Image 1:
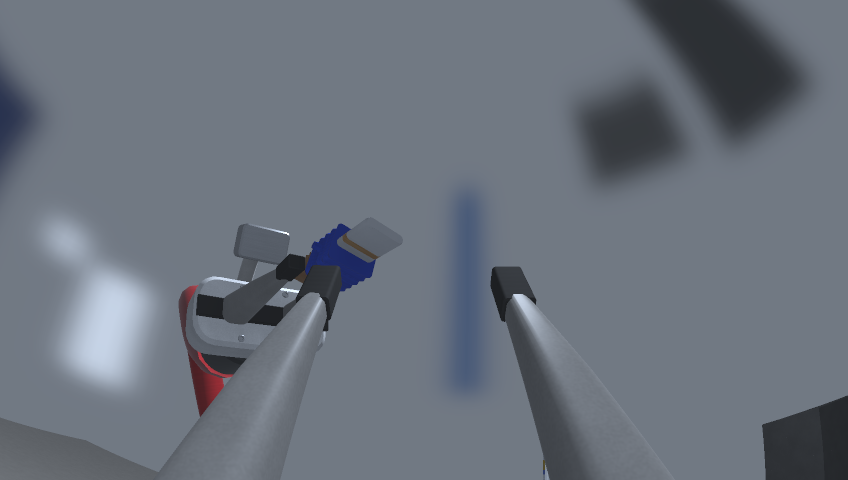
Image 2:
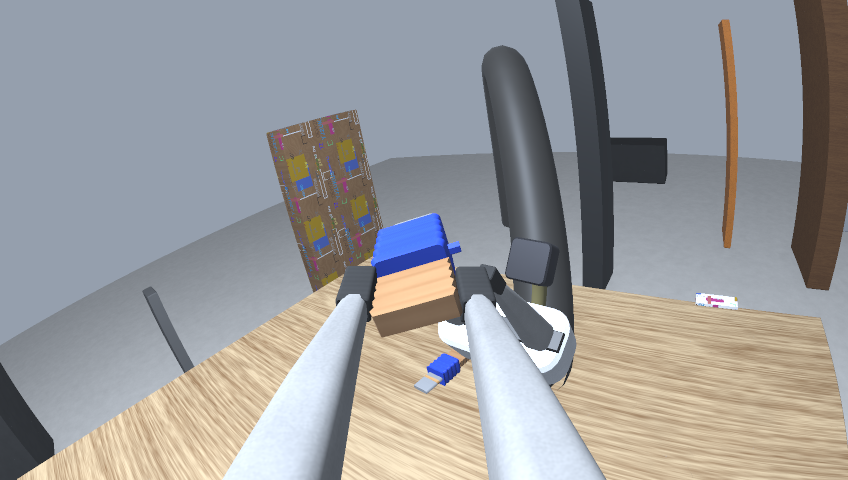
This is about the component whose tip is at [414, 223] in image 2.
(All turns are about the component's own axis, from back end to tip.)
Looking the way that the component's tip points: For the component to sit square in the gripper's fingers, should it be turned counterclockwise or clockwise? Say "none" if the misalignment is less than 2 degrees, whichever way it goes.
Clockwise

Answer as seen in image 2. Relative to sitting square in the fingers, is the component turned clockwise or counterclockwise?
Counterclockwise

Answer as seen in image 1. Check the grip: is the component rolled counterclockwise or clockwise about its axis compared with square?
Clockwise

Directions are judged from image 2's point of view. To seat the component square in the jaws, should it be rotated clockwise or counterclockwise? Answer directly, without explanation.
Clockwise
